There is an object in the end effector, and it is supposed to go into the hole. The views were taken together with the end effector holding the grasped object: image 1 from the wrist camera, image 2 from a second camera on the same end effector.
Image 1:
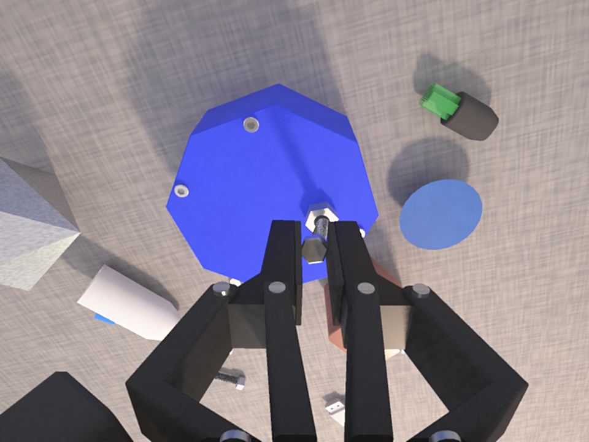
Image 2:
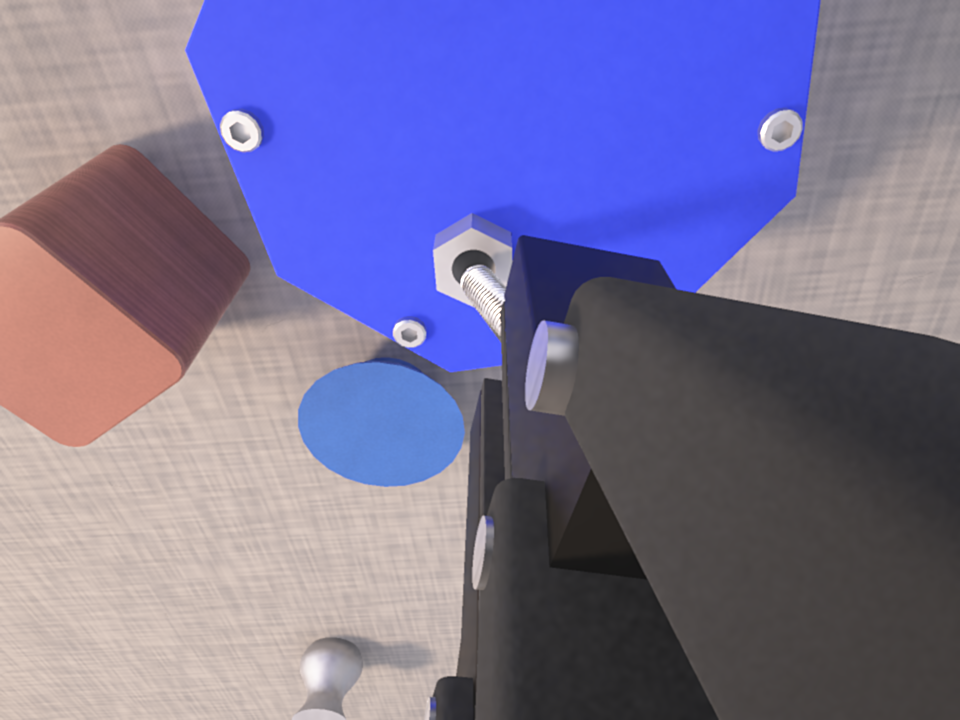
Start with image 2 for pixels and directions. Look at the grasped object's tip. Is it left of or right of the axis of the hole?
right

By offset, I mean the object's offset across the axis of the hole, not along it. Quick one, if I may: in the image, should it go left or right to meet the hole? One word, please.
left

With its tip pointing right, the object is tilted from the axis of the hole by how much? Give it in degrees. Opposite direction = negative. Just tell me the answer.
-18

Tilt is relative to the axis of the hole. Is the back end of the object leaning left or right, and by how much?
Right, 18°

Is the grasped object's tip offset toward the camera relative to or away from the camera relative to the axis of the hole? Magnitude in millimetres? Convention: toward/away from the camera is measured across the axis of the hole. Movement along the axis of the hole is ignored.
away, 0.5 mm

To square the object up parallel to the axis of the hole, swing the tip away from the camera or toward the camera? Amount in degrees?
toward, 7°

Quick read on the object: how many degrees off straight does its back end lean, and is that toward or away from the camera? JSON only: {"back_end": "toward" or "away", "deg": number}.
{"back_end": "toward", "deg": 7}
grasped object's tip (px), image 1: [323, 224]
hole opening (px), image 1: [321, 222]
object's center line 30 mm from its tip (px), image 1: [316, 244]
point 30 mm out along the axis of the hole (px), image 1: [326, 261]
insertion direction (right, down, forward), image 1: [-0.01, -0.52, 0.85]
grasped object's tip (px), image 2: [476, 280]
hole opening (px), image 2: [473, 269]
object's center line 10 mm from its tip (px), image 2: [496, 304]
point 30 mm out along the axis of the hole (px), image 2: [469, 375]
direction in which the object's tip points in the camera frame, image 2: [-0.31, -0.47, 0.82]
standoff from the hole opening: 3.1 mm
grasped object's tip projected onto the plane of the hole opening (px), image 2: [477, 272]
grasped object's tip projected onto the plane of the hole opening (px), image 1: [322, 220]
